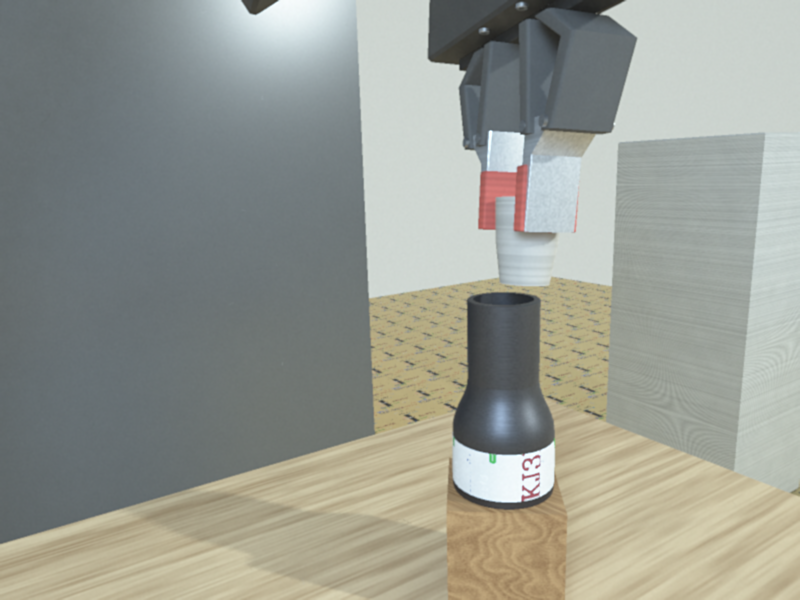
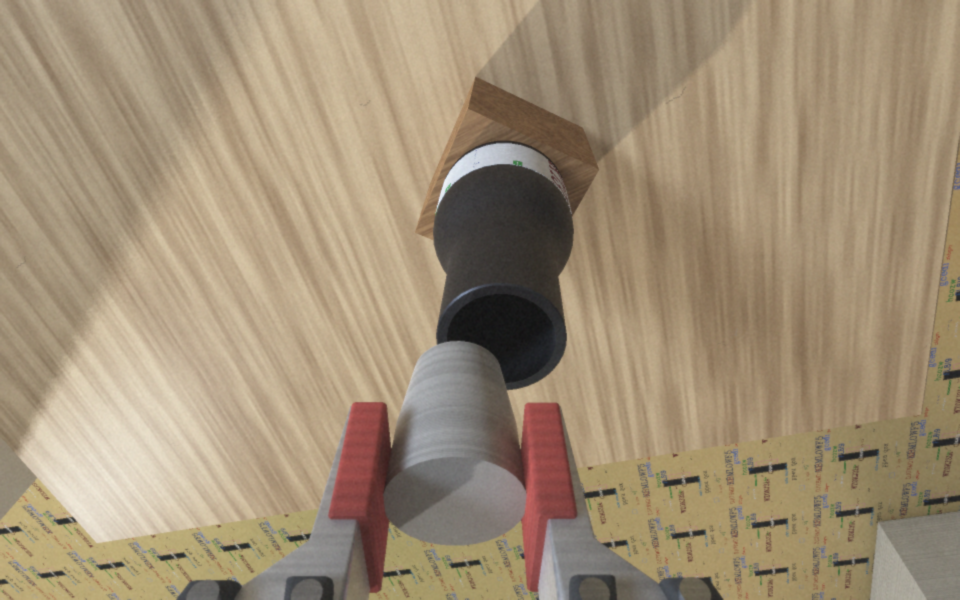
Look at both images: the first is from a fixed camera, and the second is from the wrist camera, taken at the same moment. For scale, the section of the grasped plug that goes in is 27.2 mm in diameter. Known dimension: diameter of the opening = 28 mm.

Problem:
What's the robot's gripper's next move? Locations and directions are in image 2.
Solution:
Tilt the grasped plug's tail end 3.5 deg to the left and 4.5 deg nearer to the camera, pivoting on its leading end. Move the grasped plug 10 mm to the right and 5 mm nearer to the camera. Then guide it straight in.
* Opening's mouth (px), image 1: [503, 298]
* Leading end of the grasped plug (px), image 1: [524, 283]
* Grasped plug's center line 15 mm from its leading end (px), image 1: [526, 249]
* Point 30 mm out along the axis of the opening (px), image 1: [503, 233]
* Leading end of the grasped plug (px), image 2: [457, 374]
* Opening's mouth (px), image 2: [501, 340]
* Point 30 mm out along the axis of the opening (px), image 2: [499, 421]
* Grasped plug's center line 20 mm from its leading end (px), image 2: [456, 436]
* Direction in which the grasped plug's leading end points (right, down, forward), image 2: [-0.02, -0.59, 0.81]
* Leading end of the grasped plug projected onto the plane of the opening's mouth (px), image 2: [460, 354]
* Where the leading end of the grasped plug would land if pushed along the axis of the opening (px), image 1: [523, 302]
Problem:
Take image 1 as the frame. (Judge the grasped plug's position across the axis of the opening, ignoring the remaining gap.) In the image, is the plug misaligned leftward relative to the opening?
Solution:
No
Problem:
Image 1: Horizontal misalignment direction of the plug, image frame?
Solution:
right
